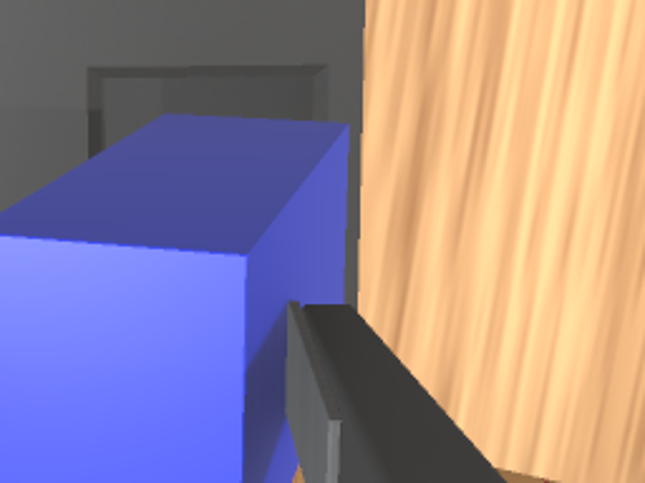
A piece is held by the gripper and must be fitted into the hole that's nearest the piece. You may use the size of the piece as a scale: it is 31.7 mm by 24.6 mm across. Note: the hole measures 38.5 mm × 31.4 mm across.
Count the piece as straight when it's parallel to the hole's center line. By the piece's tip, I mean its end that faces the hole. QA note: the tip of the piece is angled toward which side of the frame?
Right
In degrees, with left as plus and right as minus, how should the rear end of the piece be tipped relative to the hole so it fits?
-16°
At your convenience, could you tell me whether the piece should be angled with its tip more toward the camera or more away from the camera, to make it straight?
Toward
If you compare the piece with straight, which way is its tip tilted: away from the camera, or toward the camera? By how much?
Away from the camera, 6 degrees
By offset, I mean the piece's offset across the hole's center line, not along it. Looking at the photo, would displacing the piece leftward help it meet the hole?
Yes
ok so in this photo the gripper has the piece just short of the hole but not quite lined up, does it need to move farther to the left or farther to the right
farther to the left
